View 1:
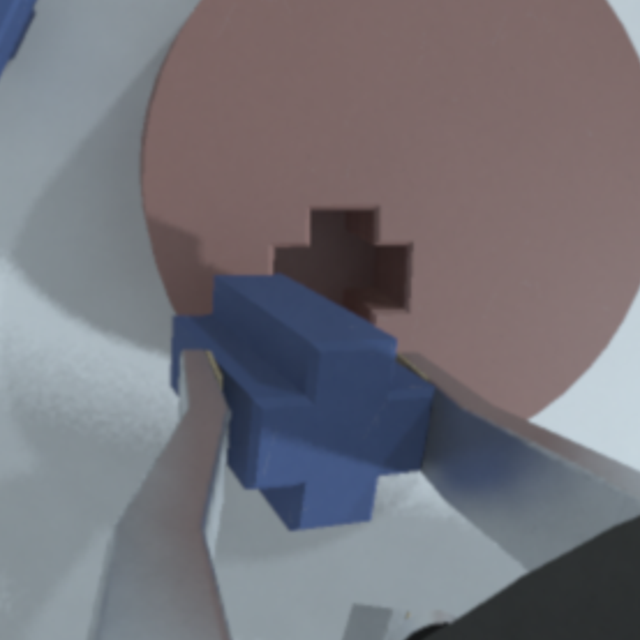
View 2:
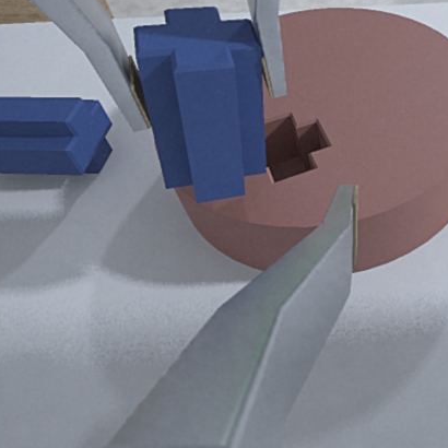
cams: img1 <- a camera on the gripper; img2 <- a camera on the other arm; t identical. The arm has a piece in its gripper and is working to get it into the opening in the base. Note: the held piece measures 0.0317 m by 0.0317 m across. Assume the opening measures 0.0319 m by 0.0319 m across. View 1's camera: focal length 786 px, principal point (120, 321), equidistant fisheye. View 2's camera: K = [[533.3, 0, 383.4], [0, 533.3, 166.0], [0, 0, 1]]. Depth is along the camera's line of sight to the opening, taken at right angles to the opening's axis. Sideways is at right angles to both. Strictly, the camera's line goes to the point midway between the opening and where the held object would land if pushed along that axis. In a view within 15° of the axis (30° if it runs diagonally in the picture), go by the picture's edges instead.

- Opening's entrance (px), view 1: (342, 279)
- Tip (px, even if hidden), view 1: (241, 346)
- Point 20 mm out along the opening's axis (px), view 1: (369, 300)
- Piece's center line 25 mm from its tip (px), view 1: (285, 385)
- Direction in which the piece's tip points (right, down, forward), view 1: [-0.18, -0.26, 0.95]
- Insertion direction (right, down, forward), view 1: [0.00, -0.26, 0.97]
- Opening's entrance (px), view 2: (282, 145)
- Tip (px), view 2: (214, 167)
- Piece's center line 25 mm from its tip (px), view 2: (206, 109)
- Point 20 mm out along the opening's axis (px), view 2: (271, 105)
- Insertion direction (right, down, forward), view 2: [0.05, 0.67, 0.74]
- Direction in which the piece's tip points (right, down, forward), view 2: [-0.12, 0.72, 0.69]
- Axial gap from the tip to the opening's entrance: 10.8 mm
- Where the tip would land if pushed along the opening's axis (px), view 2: (223, 188)
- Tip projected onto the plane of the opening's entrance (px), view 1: (234, 332)

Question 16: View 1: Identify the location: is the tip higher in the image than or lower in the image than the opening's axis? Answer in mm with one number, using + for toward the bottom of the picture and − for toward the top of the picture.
12.4

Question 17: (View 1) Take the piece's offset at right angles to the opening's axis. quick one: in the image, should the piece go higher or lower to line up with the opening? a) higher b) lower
a

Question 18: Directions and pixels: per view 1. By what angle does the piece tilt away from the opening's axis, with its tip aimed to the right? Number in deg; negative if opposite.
-10

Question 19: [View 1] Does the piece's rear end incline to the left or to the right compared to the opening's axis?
Right

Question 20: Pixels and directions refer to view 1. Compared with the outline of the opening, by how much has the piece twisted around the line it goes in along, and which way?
Clockwise, 3°.

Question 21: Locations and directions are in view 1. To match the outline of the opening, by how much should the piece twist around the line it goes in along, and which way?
Anticlockwise, 3°.

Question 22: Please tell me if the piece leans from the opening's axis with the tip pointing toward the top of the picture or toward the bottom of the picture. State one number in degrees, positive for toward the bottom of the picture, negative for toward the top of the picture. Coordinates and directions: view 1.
0
